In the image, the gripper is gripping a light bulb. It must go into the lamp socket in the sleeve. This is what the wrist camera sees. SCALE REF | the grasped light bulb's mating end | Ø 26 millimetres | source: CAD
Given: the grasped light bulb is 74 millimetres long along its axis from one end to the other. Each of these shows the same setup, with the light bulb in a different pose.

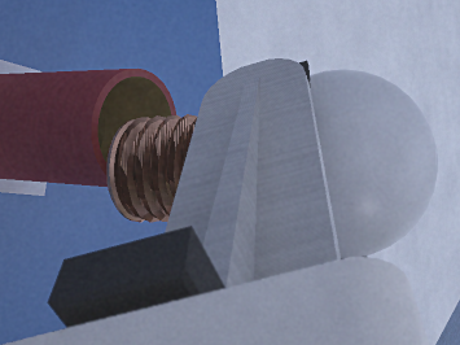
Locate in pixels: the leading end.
(134, 169)

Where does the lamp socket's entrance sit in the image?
(137, 128)

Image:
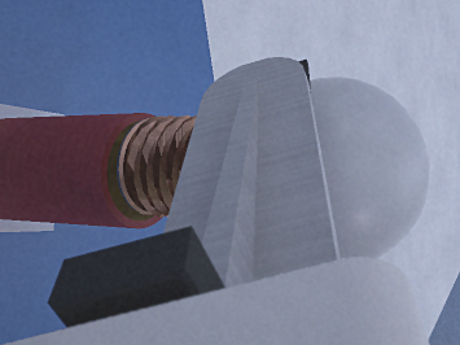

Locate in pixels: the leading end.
(149, 165)

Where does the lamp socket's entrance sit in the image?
(144, 170)

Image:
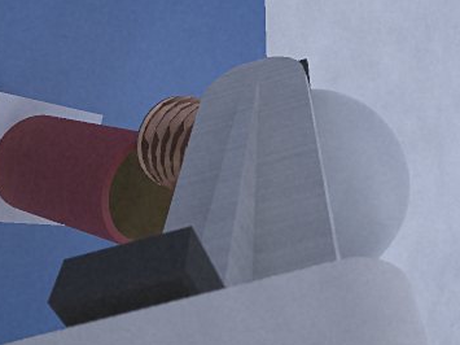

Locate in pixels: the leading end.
(175, 140)

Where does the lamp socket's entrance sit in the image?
(150, 191)

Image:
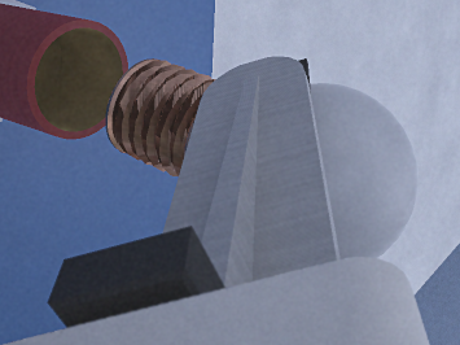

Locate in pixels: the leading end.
(140, 105)

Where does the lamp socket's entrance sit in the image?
(81, 80)

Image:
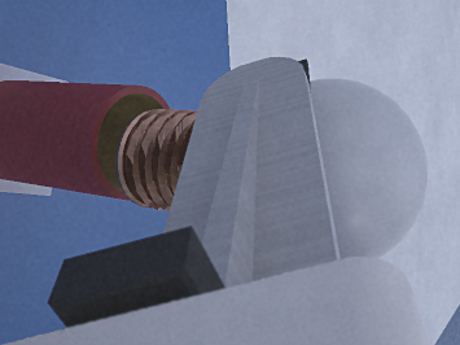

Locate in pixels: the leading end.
(149, 157)

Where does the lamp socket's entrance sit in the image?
(136, 142)

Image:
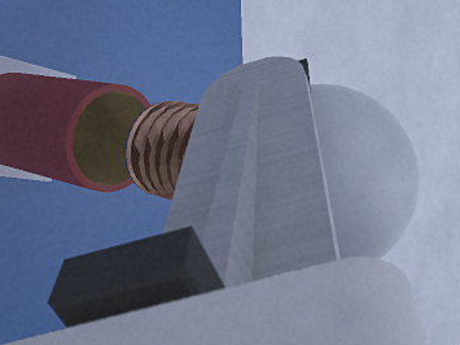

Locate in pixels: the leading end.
(161, 147)

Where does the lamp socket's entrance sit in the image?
(114, 138)

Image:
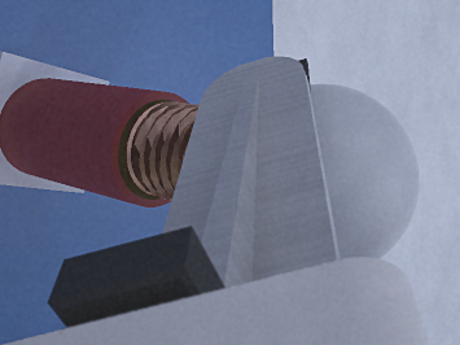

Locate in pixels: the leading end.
(161, 148)

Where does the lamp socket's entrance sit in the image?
(160, 149)

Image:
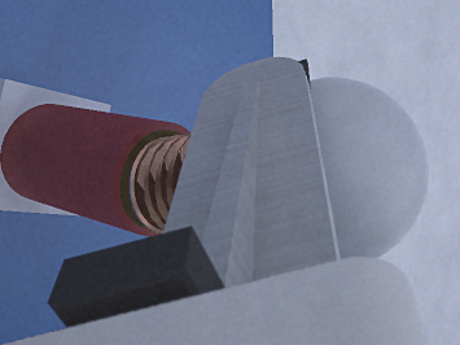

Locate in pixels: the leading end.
(163, 185)

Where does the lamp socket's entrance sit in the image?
(161, 179)
